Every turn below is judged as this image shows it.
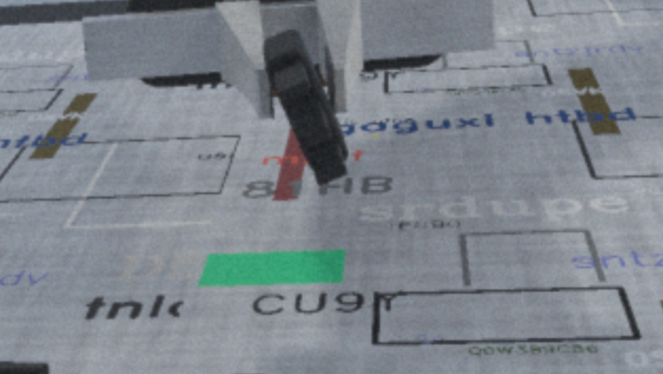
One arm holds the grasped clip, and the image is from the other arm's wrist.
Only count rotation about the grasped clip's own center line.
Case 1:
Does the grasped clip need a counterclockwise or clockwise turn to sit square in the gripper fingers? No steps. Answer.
Clockwise

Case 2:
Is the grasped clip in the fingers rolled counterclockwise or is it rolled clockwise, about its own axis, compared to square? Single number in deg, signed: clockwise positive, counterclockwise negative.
-19
